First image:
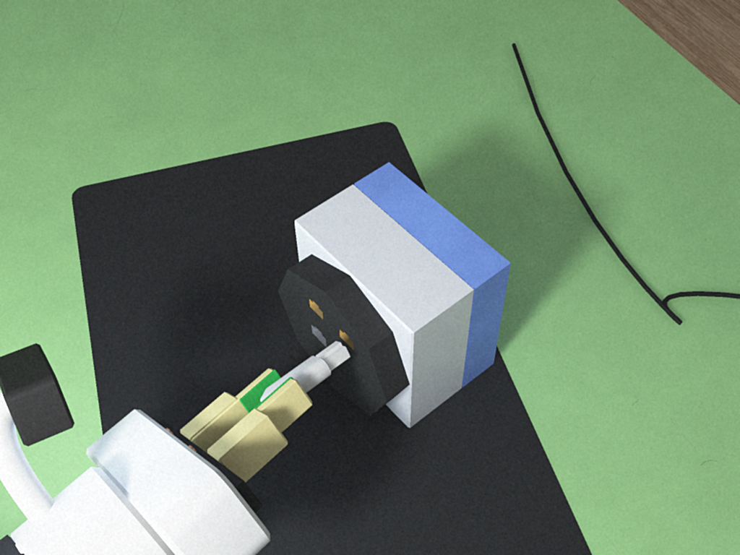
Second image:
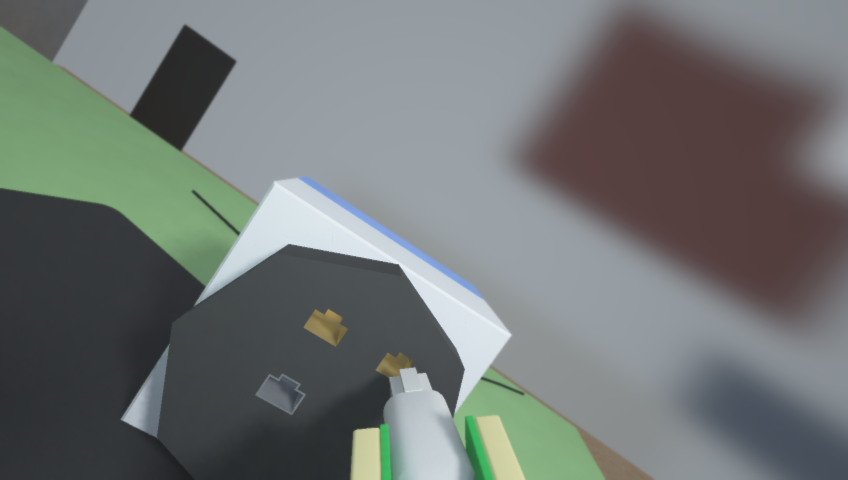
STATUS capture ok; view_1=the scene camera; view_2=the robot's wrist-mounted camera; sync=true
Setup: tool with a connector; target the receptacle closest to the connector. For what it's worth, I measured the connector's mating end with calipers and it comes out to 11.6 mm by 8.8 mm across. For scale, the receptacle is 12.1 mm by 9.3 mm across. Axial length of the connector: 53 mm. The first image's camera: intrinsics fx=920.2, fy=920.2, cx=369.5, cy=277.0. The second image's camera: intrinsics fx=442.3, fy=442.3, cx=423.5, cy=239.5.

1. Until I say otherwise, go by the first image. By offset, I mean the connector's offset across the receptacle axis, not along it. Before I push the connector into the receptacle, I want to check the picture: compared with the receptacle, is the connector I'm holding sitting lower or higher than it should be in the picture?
lower
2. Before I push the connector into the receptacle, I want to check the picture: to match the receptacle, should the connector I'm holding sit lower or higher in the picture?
higher
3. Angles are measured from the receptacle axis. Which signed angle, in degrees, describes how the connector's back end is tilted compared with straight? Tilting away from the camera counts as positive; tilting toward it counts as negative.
-3.6°
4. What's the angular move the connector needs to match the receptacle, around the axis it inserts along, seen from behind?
37.2 degrees clockwise
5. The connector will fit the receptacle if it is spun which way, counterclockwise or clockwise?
clockwise
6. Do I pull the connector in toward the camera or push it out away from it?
Push it out away from the camera, 2.1 mm.
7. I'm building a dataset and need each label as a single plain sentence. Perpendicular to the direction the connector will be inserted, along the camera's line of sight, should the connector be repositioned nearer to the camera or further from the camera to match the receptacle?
It should be repositioned further from the camera.
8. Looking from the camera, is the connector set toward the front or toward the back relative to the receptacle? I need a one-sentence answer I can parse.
It is set toward the front.
